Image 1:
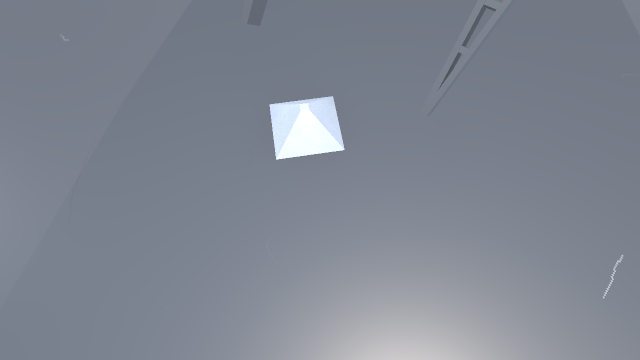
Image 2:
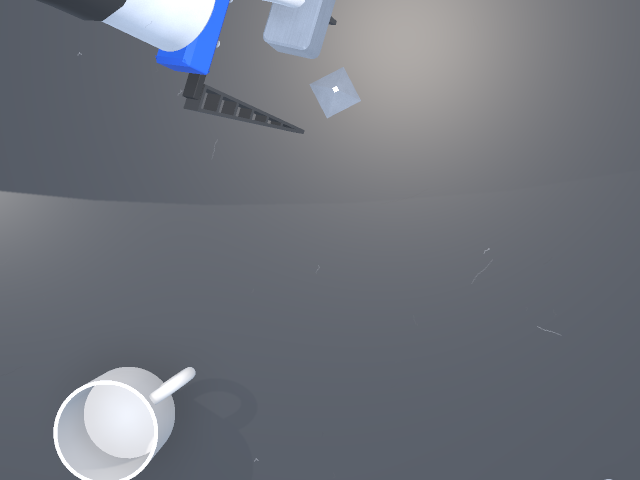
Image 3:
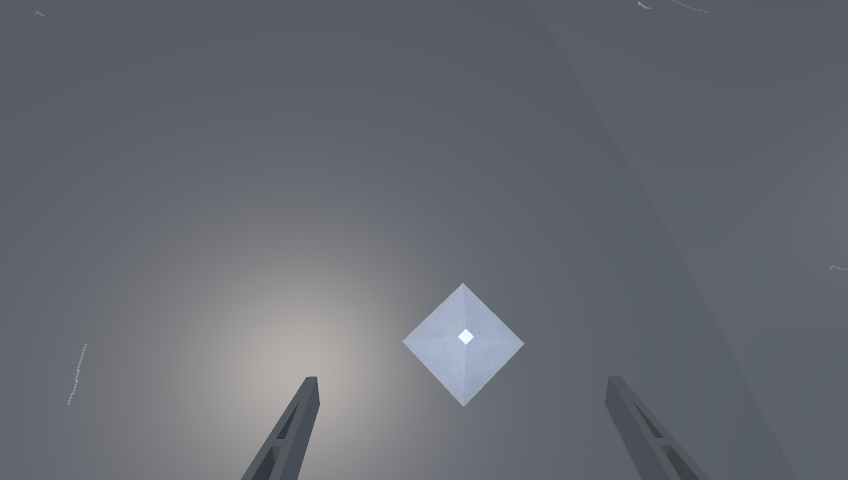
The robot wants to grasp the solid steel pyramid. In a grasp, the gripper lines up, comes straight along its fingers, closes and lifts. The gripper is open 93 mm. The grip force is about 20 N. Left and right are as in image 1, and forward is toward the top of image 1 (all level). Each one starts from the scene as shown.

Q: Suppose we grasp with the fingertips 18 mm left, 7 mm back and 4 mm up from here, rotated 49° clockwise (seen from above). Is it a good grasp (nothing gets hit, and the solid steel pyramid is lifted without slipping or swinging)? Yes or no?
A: No

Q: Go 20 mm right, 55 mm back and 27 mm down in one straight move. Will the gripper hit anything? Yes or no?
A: Yes

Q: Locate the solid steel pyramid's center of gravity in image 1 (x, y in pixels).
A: (305, 121)

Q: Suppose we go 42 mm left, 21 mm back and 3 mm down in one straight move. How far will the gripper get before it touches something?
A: All the way

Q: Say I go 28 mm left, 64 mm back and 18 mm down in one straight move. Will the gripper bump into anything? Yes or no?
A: No

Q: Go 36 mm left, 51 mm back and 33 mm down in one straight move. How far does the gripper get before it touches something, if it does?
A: About 55 mm
